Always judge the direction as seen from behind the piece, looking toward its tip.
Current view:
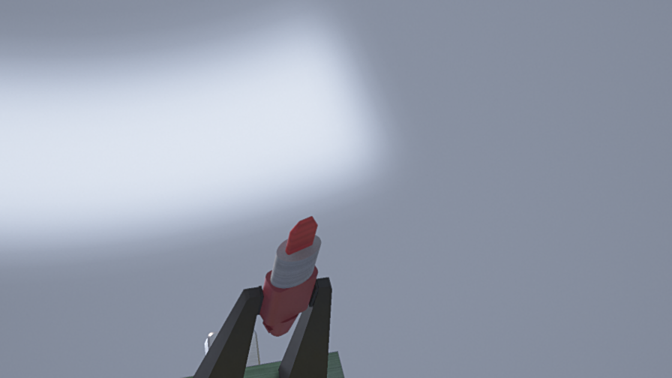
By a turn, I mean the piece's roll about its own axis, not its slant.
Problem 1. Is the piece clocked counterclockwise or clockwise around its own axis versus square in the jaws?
clockwise
